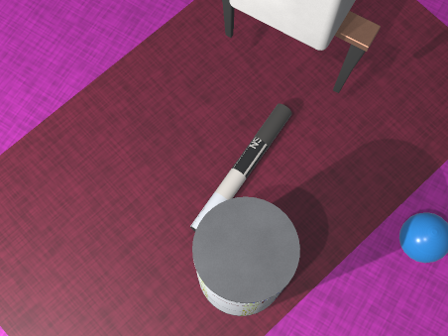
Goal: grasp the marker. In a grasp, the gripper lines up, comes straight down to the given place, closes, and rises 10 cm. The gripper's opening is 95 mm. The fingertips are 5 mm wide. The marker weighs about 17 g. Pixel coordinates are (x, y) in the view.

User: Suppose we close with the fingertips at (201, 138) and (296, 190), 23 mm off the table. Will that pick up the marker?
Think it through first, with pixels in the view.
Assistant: Way in: clear.
Between the pads: nothing. They close 7 mm short of it.
Answer: No.
